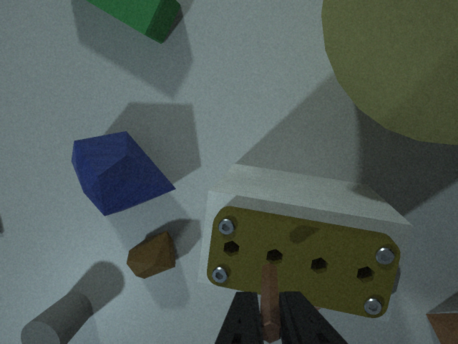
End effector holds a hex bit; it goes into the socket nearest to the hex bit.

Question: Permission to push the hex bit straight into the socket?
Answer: Not yet. Swing the hex bit's tail end 3° left and 3° away from the camera, pivoting on its tip. Twist it 8° clockwise, as seen from its tail end. Move the hex bit 1.4 mm right. Then push it straight in.
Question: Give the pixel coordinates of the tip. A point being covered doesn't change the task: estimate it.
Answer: [269, 270]
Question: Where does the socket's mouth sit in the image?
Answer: [274, 257]
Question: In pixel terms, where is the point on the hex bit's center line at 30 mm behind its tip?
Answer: [269, 317]
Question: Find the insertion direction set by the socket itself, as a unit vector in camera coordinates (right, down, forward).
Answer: [0.16, -0.17, 0.97]
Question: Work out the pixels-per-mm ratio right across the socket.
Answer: 2.7
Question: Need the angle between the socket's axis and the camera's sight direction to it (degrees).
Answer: 24°
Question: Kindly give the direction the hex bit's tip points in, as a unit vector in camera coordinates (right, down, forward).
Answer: [0.11, -0.12, 0.99]
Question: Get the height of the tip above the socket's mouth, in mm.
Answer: 11.2 mm
